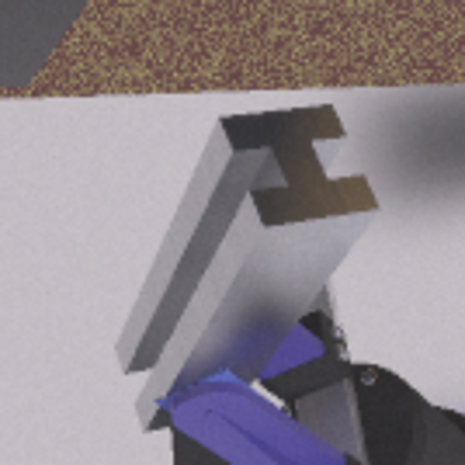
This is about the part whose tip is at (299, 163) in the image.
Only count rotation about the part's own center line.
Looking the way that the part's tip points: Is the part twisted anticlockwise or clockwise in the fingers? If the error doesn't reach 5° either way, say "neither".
clockwise
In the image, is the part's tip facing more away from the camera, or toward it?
toward
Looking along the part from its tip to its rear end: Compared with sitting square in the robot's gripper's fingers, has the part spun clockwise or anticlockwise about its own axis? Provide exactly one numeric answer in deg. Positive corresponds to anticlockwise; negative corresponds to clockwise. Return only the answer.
16
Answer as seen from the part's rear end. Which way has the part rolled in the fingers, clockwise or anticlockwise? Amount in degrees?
16° clockwise
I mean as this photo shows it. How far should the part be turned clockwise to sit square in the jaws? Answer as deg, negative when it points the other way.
16
